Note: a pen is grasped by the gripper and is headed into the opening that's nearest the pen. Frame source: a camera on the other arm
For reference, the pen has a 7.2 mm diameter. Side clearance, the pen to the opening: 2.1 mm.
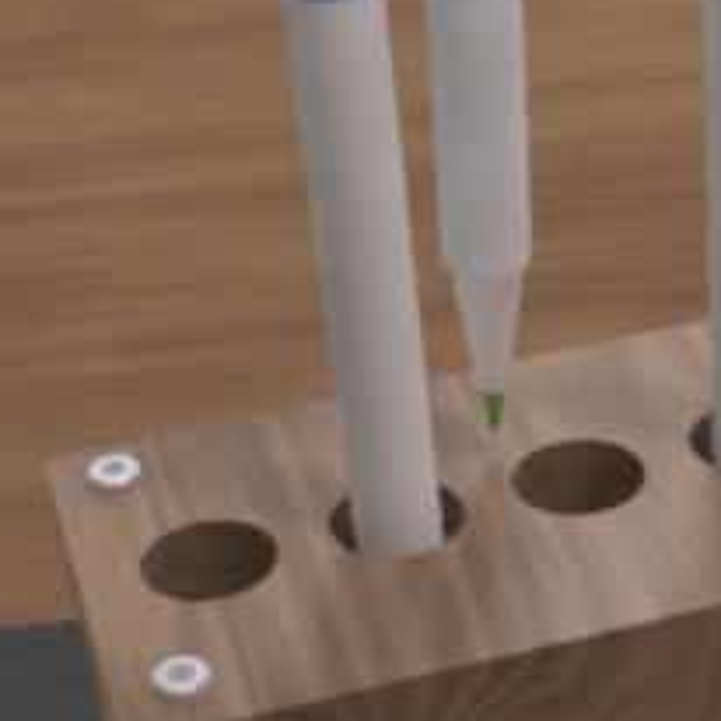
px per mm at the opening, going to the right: 11.8
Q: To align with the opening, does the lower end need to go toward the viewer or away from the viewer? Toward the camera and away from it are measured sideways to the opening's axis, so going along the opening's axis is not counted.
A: toward
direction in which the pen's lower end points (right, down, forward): [0.02, 0.74, 0.68]
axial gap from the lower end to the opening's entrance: 2.4 mm
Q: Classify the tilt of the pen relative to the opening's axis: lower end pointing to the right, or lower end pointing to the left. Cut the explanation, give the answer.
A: left
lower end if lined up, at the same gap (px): (577, 452)
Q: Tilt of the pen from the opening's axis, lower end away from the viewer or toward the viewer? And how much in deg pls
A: 1 degree away
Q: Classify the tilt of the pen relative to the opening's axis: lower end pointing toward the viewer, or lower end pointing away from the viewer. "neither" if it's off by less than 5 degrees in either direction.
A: neither
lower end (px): (495, 428)
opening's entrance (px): (578, 476)
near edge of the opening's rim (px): (582, 515)
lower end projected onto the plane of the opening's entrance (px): (497, 452)
